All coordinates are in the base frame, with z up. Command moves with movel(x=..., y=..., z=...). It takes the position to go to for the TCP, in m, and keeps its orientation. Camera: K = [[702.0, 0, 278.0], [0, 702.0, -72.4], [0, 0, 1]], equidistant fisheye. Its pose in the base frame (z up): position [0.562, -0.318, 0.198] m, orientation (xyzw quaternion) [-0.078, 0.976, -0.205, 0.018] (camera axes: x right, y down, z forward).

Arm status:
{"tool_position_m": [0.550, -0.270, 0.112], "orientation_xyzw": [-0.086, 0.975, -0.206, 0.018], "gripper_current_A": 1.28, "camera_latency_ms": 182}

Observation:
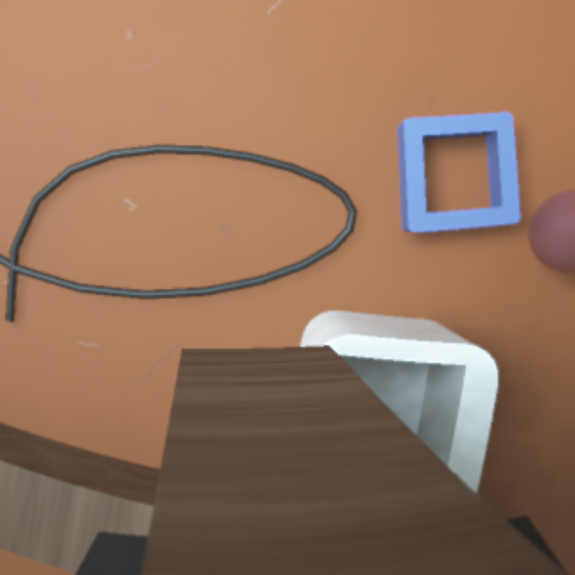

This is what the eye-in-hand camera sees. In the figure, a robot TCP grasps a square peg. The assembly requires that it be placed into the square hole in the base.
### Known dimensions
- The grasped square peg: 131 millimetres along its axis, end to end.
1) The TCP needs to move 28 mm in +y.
movel(x=0.550, y=-0.242, z=0.112)

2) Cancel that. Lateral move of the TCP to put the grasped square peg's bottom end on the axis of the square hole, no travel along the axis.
movel(x=0.513, y=-0.265, z=0.112)
